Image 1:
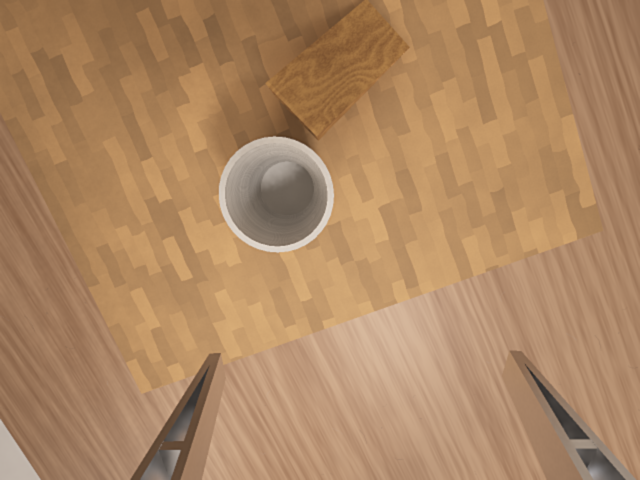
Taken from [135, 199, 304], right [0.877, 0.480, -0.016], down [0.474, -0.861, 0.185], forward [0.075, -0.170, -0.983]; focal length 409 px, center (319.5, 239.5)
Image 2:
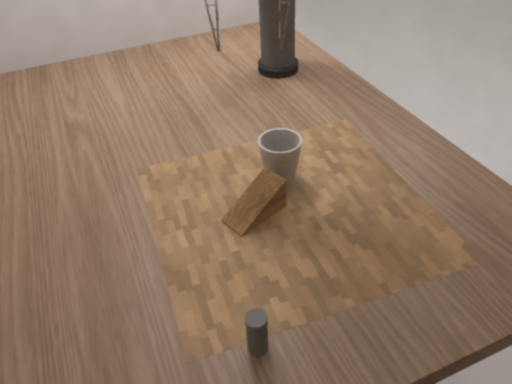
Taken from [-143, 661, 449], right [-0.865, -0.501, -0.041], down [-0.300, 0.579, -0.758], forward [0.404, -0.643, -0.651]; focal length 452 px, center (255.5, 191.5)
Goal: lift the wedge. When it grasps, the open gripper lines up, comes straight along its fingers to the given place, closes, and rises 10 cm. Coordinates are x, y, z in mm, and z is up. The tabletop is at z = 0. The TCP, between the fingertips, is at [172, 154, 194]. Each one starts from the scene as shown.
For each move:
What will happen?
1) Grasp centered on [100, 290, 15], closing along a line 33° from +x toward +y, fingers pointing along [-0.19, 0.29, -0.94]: It slips out as the fingers close.
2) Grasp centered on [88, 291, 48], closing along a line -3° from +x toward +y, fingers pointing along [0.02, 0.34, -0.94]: The fingers miss it, and close on air.
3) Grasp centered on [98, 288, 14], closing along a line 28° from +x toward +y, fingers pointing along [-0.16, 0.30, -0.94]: It slips out of the fingers as they lift.
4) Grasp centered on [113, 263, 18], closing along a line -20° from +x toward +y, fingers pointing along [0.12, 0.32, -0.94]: It's held firmly, and lifts cleanly.
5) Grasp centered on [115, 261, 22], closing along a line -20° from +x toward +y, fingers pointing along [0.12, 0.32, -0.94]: It's held firmly, and lifts cleanly.
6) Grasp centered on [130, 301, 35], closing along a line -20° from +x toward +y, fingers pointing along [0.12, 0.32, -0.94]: The fingers miss it, and close on air.
